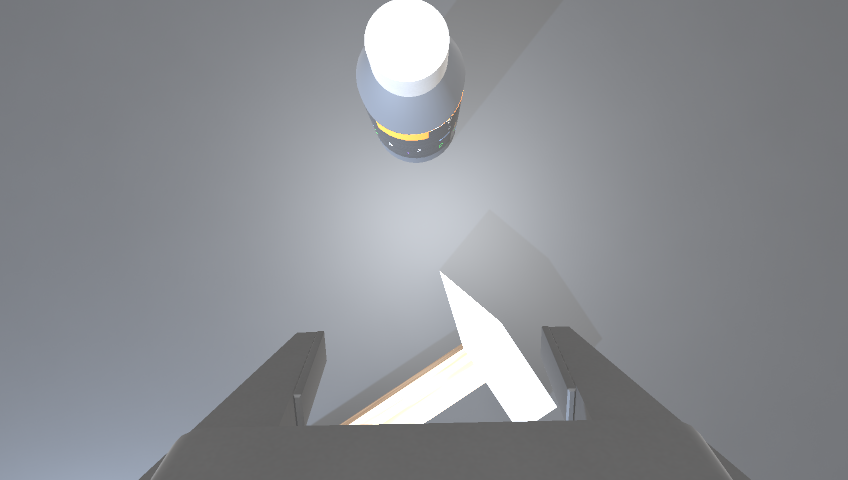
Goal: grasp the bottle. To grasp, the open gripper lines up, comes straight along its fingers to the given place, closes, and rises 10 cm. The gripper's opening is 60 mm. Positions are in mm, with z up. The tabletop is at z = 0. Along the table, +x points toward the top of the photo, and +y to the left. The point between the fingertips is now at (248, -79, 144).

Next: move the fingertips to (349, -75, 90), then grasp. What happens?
It's held firmly, and lifts cleanly.

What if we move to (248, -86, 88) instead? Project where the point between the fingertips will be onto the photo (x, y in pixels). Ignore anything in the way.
(449, 321)
